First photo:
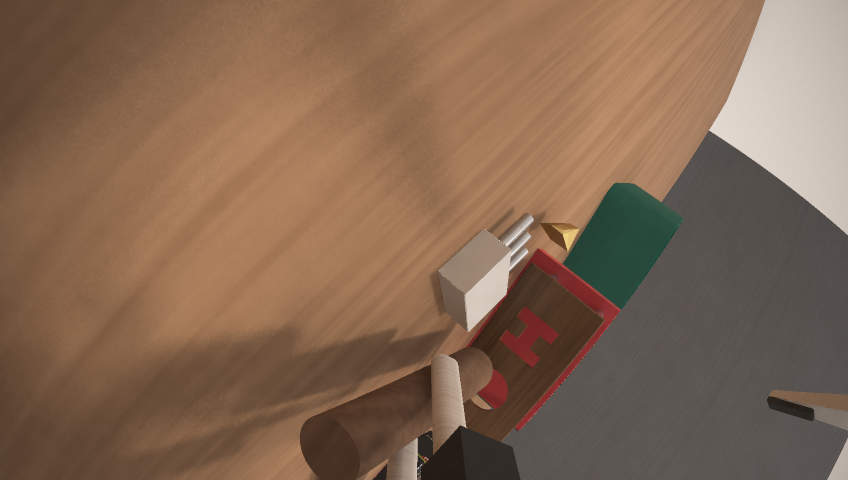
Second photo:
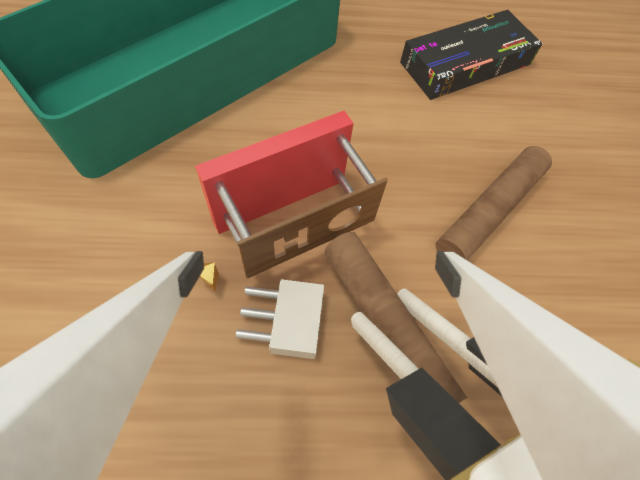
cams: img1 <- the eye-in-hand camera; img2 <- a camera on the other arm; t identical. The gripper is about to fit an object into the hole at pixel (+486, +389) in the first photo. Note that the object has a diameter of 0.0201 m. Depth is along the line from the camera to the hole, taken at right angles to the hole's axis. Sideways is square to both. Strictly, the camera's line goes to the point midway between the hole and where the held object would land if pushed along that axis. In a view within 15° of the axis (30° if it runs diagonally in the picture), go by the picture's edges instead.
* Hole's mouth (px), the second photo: (345, 218)
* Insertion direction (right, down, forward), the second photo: [-0.48, -0.79, 0.38]
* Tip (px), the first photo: (471, 368)
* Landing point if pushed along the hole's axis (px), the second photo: (333, 232)
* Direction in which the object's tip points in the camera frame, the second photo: [-0.48, -0.76, 0.44]
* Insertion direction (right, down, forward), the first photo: [0.51, 0.07, 0.85]
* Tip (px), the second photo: (340, 243)

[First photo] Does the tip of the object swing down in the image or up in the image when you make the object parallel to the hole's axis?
Down

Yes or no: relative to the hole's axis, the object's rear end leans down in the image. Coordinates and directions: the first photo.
Yes
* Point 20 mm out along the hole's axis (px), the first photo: (467, 400)

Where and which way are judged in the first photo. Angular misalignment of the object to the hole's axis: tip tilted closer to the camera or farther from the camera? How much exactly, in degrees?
Farther, 1 degree
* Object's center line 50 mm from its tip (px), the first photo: (417, 401)
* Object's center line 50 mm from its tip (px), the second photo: (390, 320)
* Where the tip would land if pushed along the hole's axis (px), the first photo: (478, 365)

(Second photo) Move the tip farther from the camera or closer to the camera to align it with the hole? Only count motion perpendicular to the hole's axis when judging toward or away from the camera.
Closer
